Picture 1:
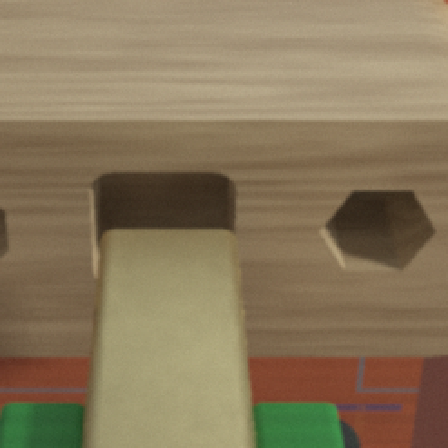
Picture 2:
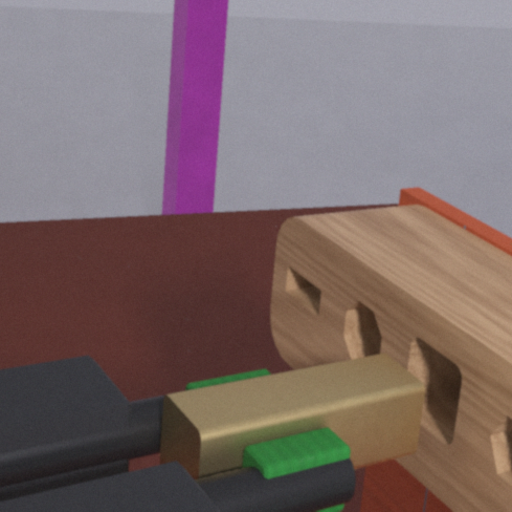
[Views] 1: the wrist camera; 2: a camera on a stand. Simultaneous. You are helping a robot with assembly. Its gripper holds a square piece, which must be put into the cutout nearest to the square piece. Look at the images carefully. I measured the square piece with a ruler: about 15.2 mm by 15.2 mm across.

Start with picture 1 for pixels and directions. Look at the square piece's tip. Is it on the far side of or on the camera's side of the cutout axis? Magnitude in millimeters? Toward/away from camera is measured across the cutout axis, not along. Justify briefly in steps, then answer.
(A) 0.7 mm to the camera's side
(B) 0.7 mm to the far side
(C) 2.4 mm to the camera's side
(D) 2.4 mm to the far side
Picture 1: tip at (168,283), cutout at (163,231)
Picture 2: tip at (398,403), cutout at (431,390)
Let g be the gap along the axis, d the offset away from picture 1's camera, and s the offset to the right in picture 1
s ≈ 0.7 mm
In picture 1 it looks 5.7 mm out along the axis: 0.63 g + 0.78 d = 5.7
In picture 2 it looks 1.0 mm across the axis (down is positive): 0.83 d + 0.56 s = 1.0
Solving: g = 8.1 mm, d = 0.7 mm
So: B
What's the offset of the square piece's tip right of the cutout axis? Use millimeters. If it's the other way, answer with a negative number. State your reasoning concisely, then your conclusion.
Tip at (168,283), cutout at (163,231)
Gap along the axis ≈ 8.3 mm
Pushed straight in, it lands at (168,236)
Its miss has a component of 5.5 px right
Scale that way ≈ 8.35 px/mm
Offset = 5.5 / 8.35 = 0.7 mm
So: +0.7
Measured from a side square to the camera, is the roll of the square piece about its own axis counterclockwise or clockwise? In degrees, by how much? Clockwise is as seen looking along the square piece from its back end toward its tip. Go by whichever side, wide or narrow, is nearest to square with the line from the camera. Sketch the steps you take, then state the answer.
Across its tip, its midline runs from (101,283) to (235,283)
Square to the camera, that would run from (101,283) to (235,283)
So it's rolled about 0°
So: 0°
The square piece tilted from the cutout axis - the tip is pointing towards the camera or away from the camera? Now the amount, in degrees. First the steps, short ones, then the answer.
Tip at (168,283)
20 mm back along its center line: (168,424)
If it were straight, that would be at (168,425)
The difference has a component of 0.5 px towards the camera
At about 7.4 px/mm, that's 0.5 / 7.4 = 0.1 mm
Its back end leans asin(0.1 / 20) = 0° that way
So: 0°
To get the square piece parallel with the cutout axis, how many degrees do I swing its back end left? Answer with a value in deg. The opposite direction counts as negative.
0
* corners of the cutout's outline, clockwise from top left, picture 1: (89,172), (237,172), (232,286), (93,286)
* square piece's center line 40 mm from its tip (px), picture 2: (204,446)
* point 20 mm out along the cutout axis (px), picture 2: (344,409)
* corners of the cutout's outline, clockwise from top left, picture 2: (412,332), (463,369), (451,450), (402,409)
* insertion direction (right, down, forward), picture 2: [0.80, -0.08, 0.60]
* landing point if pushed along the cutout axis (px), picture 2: (433,395)
